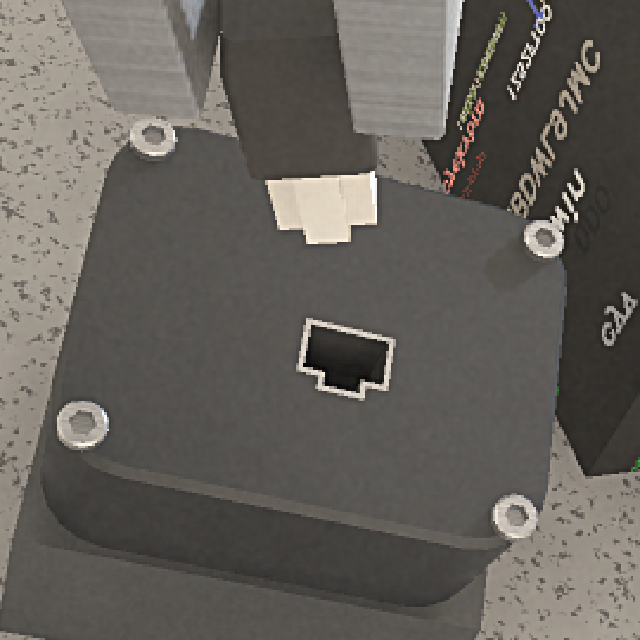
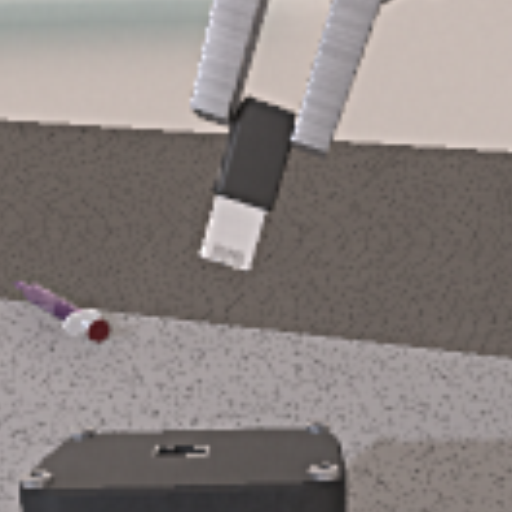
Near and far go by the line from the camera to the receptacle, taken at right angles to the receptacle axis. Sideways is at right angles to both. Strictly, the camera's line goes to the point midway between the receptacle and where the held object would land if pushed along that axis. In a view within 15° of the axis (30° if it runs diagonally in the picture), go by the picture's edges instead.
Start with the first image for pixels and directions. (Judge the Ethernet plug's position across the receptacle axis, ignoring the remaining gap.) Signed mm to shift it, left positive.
-11 mm
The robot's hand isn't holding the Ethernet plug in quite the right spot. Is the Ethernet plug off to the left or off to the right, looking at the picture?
It's off to the left.
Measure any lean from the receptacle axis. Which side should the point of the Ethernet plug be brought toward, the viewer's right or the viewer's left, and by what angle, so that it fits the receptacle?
The viewer's left, 18°
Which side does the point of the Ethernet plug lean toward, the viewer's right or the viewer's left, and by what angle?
The viewer's right, 18°
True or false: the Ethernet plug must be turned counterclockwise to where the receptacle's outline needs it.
False
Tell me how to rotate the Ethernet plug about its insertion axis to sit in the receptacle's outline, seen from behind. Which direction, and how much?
Clockwise, 10 degrees
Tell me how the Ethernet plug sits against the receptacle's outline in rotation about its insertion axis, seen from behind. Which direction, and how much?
Counterclockwise, 10 degrees
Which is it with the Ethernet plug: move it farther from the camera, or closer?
Move it farther from the camera, 6 mm.
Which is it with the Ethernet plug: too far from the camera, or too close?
Too close to the camera, 6 mm.
